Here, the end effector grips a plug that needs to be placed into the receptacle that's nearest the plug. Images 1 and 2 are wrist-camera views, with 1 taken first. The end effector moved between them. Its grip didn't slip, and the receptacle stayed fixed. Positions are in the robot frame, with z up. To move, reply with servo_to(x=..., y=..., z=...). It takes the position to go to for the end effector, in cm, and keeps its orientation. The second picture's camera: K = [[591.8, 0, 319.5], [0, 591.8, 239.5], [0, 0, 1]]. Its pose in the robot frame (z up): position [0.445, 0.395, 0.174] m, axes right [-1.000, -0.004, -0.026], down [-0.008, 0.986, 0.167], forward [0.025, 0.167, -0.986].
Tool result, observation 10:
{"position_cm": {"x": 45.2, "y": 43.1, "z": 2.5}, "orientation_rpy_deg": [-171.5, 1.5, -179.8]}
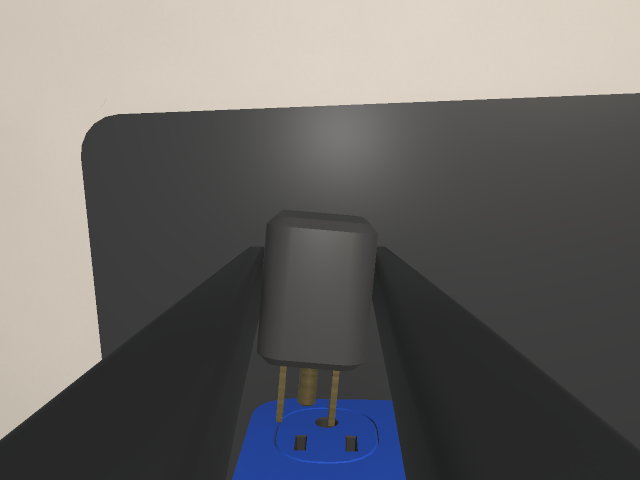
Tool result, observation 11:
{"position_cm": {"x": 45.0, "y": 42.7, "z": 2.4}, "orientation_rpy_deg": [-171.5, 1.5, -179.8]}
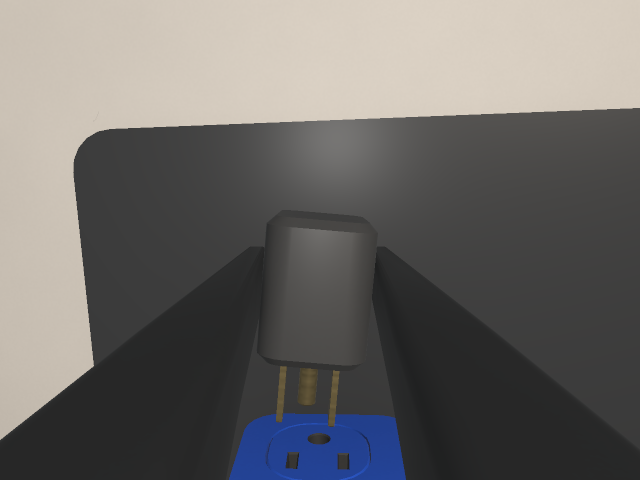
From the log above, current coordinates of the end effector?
{"x": 45.0, "y": 42.7, "z": 2.4}
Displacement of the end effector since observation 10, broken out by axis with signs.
{"x": -0.2, "y": -0.4, "z": -0.1}
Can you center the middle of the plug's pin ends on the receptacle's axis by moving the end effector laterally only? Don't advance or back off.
servo_to(x=44.7, y=42.7, z=2.4)
